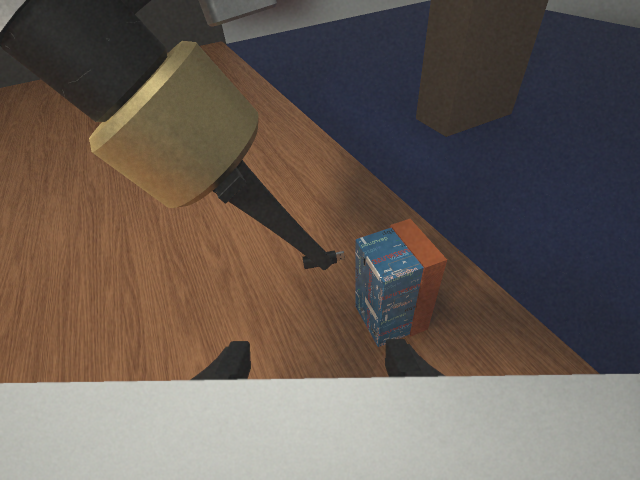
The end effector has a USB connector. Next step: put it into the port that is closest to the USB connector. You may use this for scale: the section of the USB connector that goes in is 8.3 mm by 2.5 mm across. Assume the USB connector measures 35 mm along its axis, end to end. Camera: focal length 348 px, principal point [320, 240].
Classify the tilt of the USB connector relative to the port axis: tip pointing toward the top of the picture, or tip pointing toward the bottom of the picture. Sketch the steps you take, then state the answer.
Tip at [343, 255]
30 mm back along its center line: [309, 261]
If it were straight, that would be at [310, 266]
The difference has a component of 4.7 px toward the top of the picture
At about 1.2 px/mm, that's 4.7 / 1.2 = 3.9 mm
Its back end leans asin(3.9 / 30) = 7° that way, so its tip points toward the bottom of the picture
=> down
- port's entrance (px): [364, 261]
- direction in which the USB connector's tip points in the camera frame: [0.98, -0.19, 0.09]
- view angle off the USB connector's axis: 82°
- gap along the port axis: 12.8 mm
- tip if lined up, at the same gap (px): [350, 266]
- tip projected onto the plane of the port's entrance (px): [357, 250]
